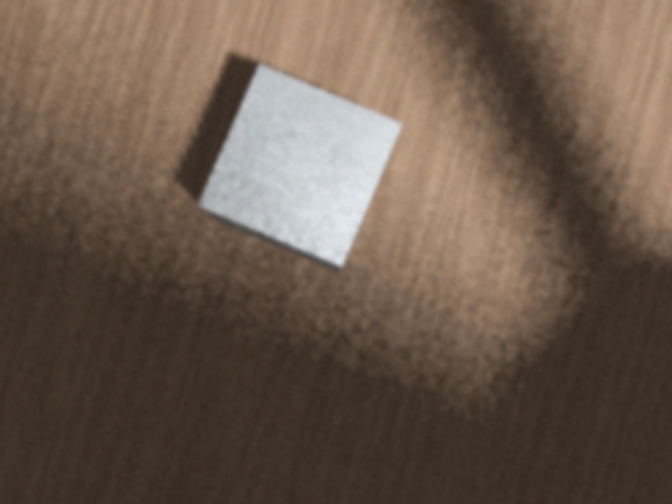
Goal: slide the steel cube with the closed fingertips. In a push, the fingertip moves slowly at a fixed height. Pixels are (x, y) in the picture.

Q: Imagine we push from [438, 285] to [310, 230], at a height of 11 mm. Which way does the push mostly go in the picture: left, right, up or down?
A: left

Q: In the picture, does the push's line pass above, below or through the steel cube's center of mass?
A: Below it

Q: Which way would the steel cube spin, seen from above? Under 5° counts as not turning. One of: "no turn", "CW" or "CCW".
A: CW
